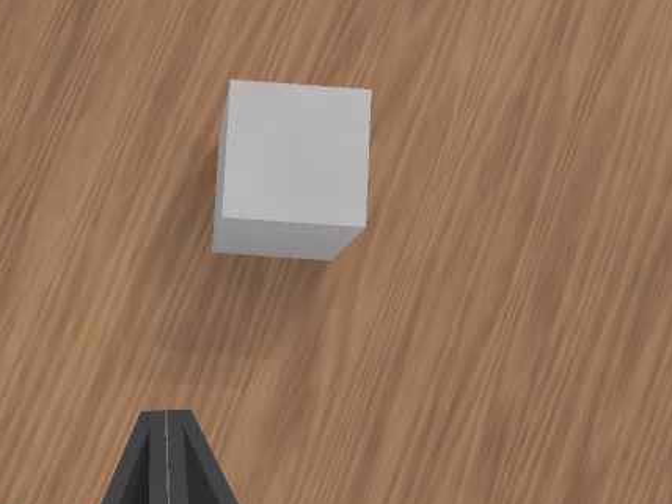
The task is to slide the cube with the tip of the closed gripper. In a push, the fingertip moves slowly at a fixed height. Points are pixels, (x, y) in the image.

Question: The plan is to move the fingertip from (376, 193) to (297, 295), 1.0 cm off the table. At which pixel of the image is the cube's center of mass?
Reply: (284, 177)

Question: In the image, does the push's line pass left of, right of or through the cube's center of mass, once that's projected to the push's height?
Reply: Right of it

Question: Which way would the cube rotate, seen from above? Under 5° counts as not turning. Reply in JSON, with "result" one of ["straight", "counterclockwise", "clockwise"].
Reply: {"result": "clockwise"}
